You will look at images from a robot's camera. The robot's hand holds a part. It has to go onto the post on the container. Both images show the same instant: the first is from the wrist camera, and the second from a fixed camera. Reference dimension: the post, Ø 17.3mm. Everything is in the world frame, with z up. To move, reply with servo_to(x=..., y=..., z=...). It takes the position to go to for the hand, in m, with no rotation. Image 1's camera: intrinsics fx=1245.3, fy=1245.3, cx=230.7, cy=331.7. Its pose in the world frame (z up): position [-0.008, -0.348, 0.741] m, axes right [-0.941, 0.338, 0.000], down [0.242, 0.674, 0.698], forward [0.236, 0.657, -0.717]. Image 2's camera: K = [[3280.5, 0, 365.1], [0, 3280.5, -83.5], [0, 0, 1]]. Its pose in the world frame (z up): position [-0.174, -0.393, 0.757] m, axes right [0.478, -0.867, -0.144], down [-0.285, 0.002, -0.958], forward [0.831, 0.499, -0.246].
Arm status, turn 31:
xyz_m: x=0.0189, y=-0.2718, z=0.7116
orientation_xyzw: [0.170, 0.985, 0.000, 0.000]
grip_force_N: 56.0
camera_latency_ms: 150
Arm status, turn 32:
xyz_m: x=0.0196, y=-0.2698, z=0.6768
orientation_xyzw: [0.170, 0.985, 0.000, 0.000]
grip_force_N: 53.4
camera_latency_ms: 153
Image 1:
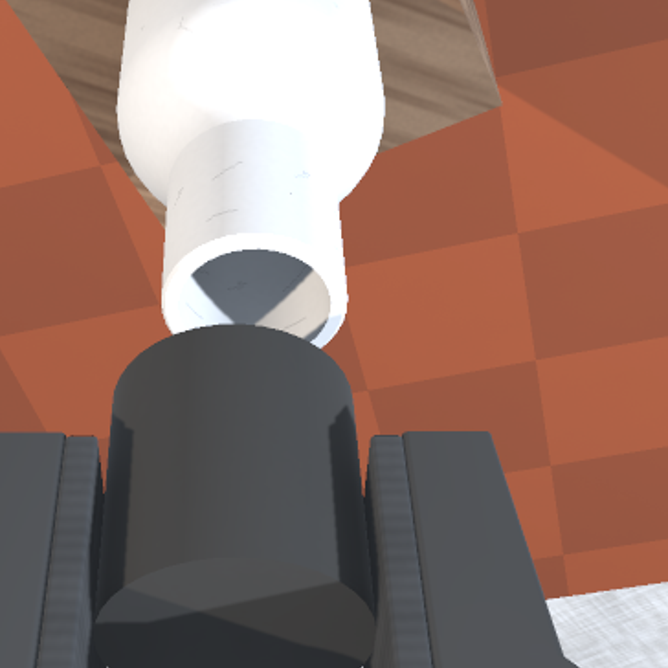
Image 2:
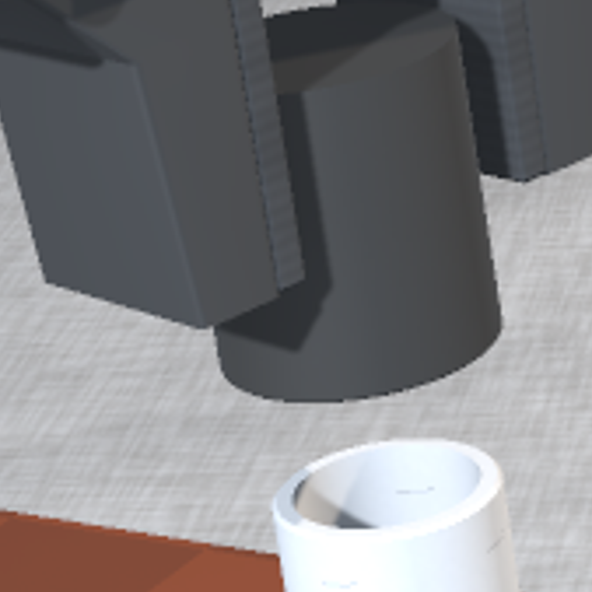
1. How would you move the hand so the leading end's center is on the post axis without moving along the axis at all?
servo_to(x=0.0167, y=-0.2719, z=0.6768)
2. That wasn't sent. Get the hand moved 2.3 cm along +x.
servo_to(x=0.0426, y=-0.2698, z=0.6768)
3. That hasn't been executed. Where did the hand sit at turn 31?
x=0.0189, y=-0.2718, z=0.7116
